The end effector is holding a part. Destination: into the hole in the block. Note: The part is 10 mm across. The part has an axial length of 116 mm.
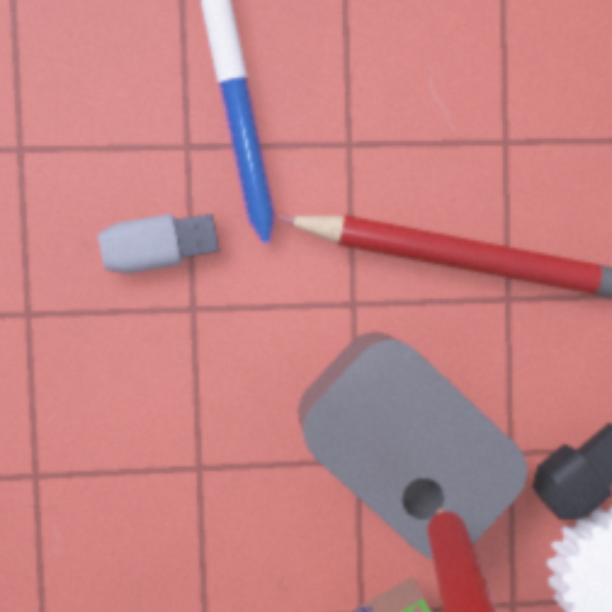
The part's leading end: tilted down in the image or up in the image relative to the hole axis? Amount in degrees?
0°

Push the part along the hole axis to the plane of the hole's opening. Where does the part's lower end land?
(433, 499)

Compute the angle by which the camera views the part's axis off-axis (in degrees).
16

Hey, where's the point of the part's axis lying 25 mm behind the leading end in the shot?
(448, 537)

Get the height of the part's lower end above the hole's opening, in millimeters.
10.0

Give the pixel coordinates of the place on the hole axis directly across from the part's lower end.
(430, 508)

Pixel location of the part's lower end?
(440, 508)

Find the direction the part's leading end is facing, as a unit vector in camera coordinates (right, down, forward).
[0.05, -0.05, 1.00]

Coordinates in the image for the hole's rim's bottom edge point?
(423, 519)

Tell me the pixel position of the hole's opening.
(423, 498)

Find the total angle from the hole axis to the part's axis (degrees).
8
